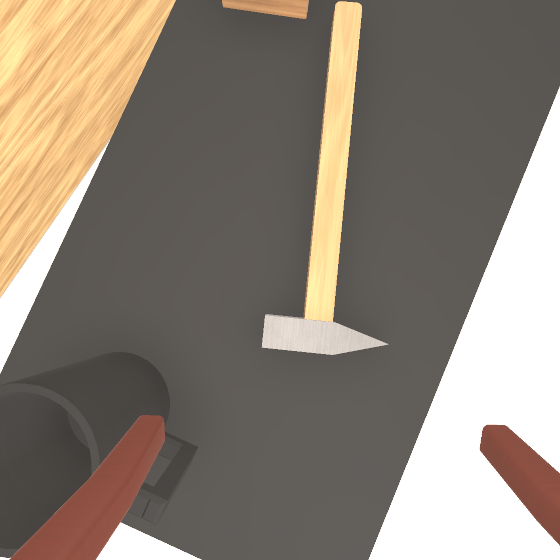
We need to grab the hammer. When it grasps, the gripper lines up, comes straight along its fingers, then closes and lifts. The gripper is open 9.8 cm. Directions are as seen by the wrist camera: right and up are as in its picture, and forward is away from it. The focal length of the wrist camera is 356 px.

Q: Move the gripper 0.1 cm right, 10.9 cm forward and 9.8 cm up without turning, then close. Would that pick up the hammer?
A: No

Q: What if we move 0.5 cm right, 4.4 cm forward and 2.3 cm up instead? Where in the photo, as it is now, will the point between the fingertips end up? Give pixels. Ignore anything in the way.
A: (322, 337)

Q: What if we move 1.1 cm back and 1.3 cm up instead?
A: (326, 403)

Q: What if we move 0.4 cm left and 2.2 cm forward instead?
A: (305, 408)

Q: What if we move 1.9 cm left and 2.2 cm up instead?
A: (260, 363)

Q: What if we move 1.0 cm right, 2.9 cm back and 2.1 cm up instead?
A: (381, 399)

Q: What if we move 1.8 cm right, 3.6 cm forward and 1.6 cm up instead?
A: (355, 358)

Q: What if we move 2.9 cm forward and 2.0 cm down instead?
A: (313, 453)

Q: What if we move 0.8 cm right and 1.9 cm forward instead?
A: (337, 411)
